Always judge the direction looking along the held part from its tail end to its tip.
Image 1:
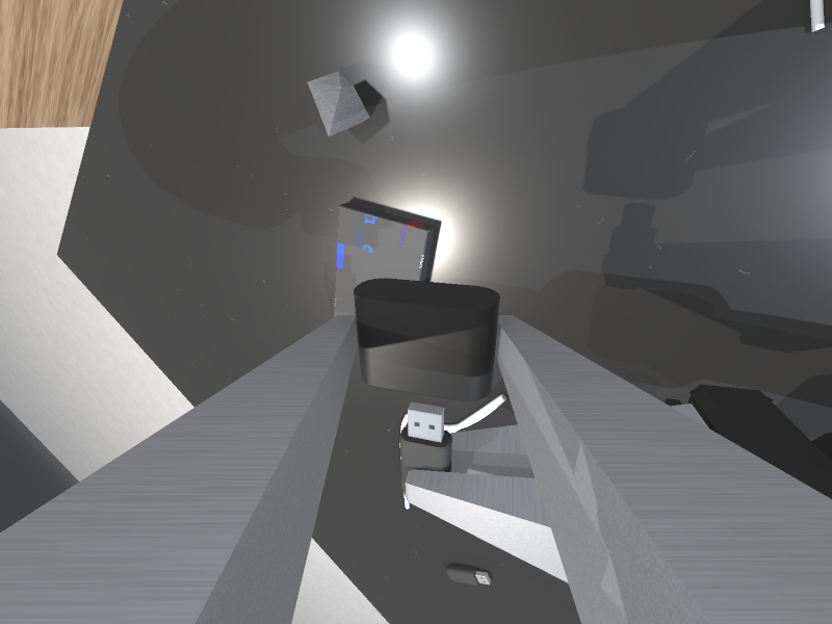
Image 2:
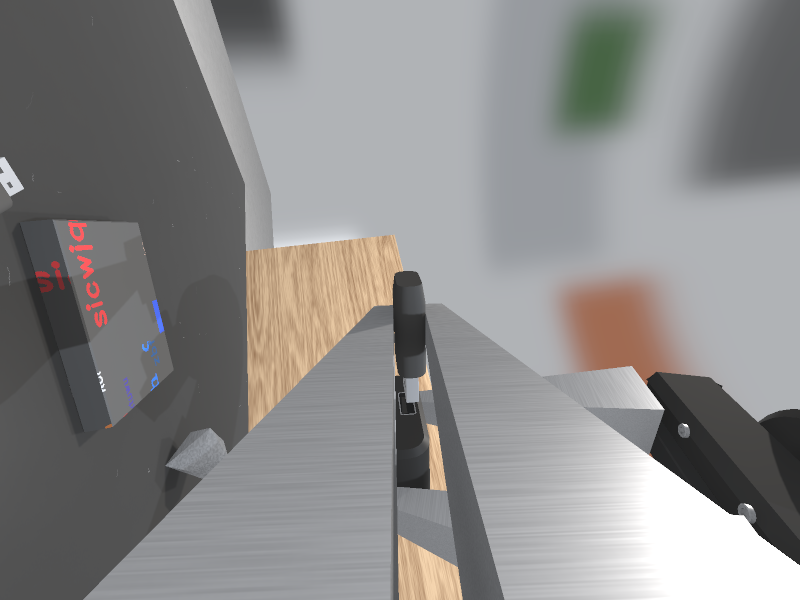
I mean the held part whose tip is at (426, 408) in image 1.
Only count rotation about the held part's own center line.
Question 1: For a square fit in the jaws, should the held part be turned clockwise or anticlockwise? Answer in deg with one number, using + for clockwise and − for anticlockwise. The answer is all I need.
4
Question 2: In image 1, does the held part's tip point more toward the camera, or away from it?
Toward
